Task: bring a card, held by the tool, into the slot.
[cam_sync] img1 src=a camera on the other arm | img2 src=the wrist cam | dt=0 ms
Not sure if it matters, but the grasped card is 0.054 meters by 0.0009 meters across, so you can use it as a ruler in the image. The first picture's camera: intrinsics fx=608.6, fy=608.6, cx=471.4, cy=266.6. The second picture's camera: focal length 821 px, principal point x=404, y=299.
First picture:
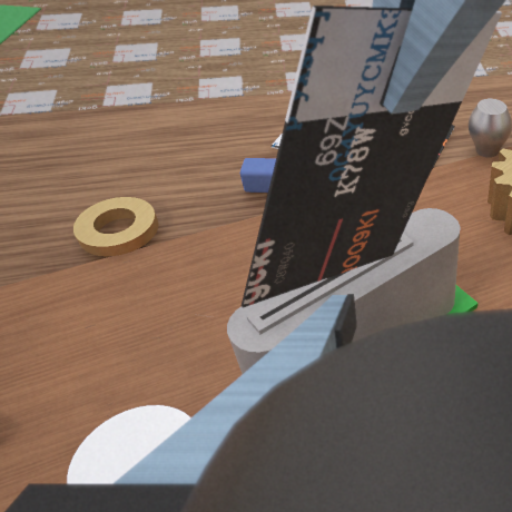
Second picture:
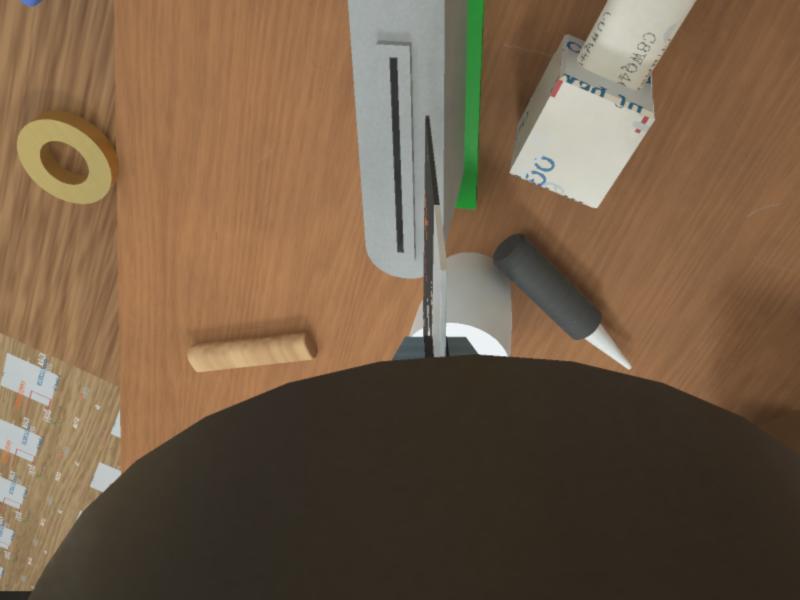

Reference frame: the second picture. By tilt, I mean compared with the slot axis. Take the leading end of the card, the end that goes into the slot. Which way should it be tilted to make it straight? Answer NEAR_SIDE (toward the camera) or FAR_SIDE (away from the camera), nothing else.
NEAR_SIDE
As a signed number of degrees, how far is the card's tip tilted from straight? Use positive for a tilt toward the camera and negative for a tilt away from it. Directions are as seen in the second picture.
-18°
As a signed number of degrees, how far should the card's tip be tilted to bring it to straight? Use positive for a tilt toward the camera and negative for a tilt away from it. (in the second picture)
+18°
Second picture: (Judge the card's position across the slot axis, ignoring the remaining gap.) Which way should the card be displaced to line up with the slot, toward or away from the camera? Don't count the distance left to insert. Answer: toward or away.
toward
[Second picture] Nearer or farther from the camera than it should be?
farther
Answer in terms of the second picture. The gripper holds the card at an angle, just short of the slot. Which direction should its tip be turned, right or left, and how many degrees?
Right, 6 degrees
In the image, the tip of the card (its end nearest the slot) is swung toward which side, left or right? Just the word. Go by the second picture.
left
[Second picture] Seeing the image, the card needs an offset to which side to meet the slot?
The left
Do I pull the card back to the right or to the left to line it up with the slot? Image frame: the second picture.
left
